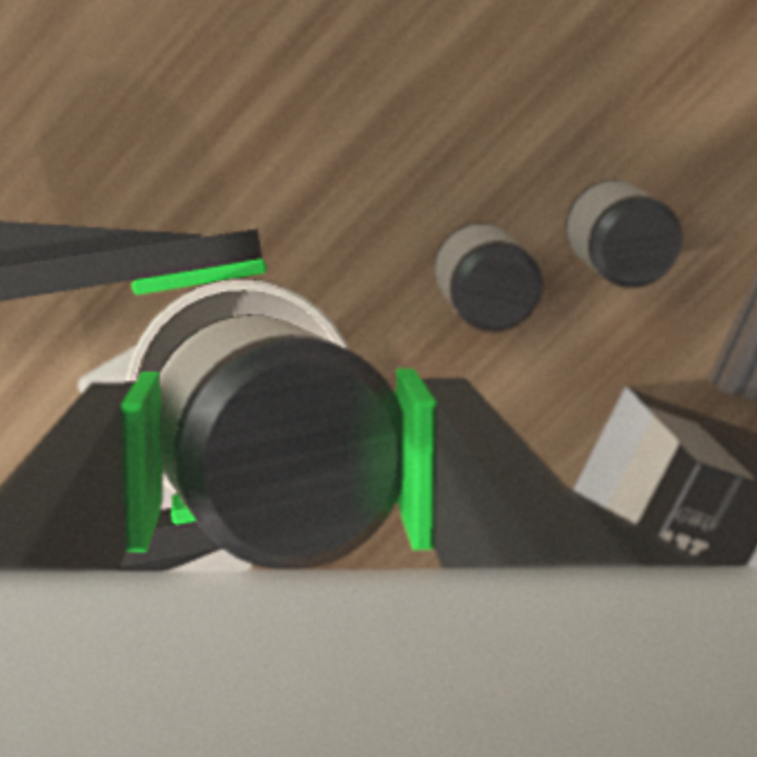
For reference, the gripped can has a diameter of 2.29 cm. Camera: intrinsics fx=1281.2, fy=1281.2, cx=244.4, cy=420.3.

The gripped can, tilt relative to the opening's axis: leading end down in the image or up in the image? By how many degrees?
Up, 3°
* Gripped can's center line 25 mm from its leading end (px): x=298, y=458
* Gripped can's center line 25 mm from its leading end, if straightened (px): x=247, y=443
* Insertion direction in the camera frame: [-0.01, -0.13, 0.99]
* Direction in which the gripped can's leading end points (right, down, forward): [-0.21, -0.18, 0.96]
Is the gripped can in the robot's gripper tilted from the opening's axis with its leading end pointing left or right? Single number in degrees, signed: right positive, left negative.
-11
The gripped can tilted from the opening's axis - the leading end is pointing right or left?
Left
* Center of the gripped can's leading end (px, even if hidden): x=244, y=412
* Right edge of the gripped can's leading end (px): x=323, y=409
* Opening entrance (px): x=242, y=398
